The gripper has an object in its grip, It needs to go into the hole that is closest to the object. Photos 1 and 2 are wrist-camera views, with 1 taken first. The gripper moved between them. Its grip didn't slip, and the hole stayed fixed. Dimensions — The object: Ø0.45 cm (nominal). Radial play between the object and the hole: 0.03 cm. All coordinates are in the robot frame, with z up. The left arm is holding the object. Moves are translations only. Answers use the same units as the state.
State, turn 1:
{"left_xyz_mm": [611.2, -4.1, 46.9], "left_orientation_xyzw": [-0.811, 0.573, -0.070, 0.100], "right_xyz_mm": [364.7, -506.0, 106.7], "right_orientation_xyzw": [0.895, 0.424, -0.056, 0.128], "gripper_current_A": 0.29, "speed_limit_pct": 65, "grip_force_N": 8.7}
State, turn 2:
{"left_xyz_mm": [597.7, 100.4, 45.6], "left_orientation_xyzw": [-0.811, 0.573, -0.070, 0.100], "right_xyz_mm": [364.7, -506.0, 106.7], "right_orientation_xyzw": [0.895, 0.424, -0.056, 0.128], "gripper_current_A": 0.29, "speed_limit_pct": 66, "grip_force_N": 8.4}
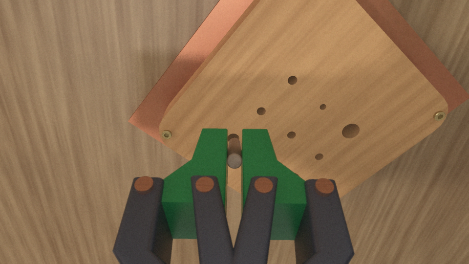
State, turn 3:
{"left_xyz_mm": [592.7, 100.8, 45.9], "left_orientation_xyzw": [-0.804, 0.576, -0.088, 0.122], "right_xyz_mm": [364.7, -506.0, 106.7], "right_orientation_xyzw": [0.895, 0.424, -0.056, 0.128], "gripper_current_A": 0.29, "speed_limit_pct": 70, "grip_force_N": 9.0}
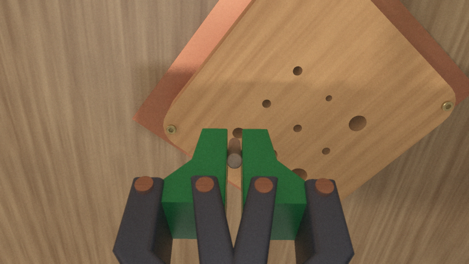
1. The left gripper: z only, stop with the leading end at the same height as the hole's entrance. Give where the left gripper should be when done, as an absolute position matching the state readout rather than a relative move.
[592.7, 100.8, 35.1]

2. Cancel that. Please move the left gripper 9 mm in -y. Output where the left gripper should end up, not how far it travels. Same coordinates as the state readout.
[592.7, 91.8, 45.9]
